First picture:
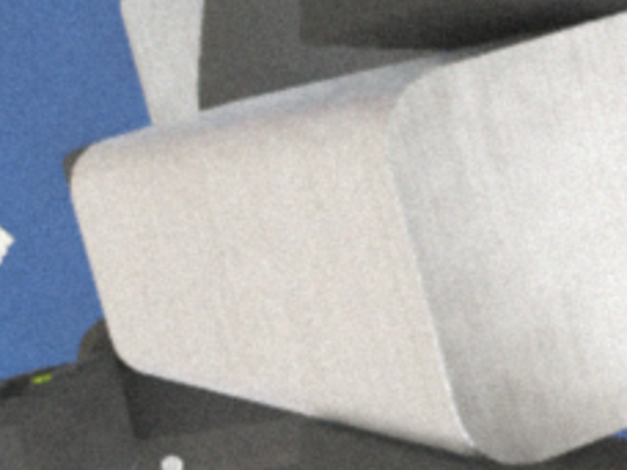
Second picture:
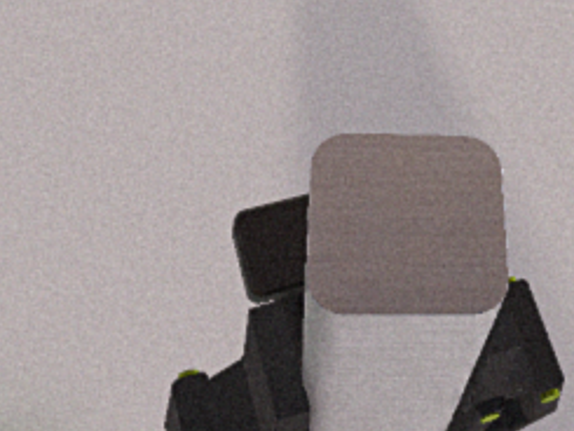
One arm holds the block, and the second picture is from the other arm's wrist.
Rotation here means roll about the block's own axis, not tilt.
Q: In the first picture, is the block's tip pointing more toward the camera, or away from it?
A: away
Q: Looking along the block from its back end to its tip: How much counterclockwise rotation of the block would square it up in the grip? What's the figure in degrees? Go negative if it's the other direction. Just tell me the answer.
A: -17
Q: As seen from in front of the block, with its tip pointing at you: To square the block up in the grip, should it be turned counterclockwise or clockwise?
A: counterclockwise
